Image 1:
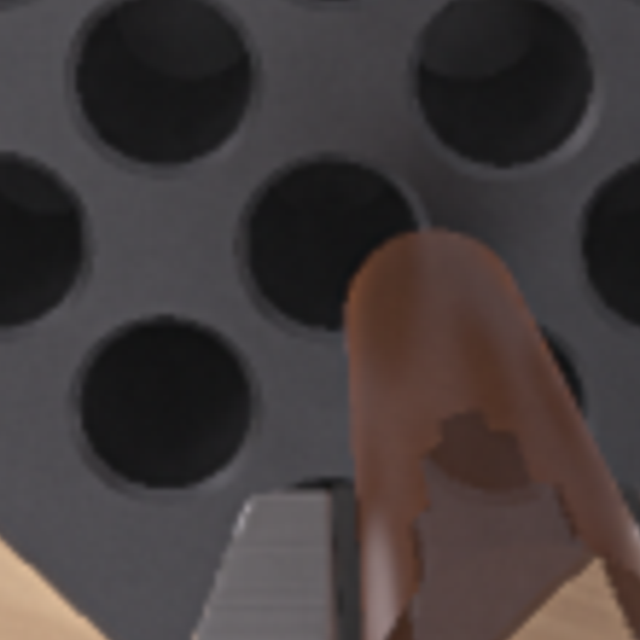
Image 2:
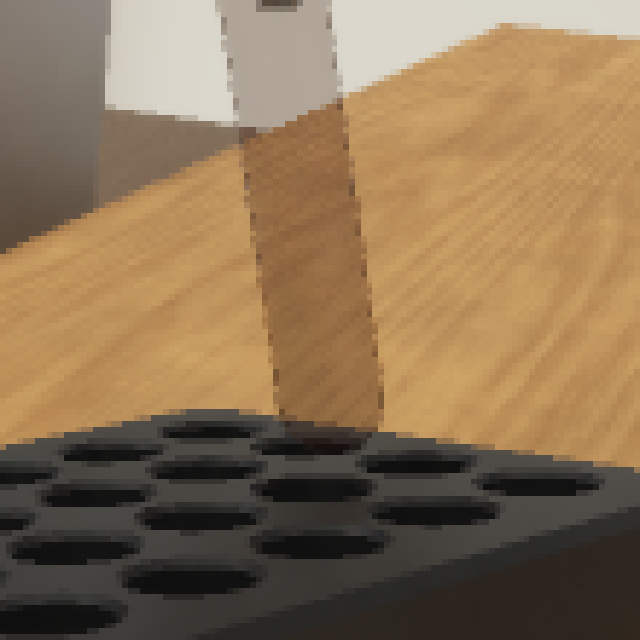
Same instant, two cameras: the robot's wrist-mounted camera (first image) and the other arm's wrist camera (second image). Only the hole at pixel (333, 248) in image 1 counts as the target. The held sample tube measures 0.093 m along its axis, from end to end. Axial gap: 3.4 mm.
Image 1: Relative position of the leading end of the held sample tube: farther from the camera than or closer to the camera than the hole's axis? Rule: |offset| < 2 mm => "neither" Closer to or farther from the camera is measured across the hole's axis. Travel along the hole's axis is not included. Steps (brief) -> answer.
Image 1: tip at (429, 301), hole at (333, 248)
Image 2: tip at (338, 451), hole at (313, 488)
Let g be the gap along the axis, d the offset away from image 1's camera, and s the offset to the right in image 1
s ≈ 8.0 mm
In image 1 it looks 5.1 mm out along the axis: 0.27 g + 0.96 d - 0.07 s = 5.1
In image 2 it looks 5.2 mm out along the axis: 0.98 g + 0.03 d + 0.21 s = 5.2
Solving: g = 3.4 mm, d = 4.9 mm
=> farther
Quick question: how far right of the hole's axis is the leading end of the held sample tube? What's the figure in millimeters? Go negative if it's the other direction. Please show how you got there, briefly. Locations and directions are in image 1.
Tip at (429, 301), hole at (333, 248)
Gap along the axis ≈ 3.4 mm
Pushed straight in, it lands at (427, 290)
Its miss has a component of 87.9 px right
Scale that way ≈ 11.05 px/mm
Offset = 87.9 / 11.05 = 8.0 mm
=> 8.0
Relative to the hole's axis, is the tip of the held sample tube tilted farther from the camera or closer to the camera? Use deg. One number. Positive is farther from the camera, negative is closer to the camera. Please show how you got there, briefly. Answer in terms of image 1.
If it were straight, the held sample tube would be seen about 18° from end-on
It's seen about 11° from end-on
Its tail end leans 18 - 11 = 7° closer to the camera, so its tip points farther from the camera
=> 7
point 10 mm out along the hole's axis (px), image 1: (335, 281)
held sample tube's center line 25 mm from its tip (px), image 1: (446, 365)
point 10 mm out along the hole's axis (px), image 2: (311, 418)
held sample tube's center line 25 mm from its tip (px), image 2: (313, 281)
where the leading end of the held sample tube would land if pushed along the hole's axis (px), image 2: (338, 474)
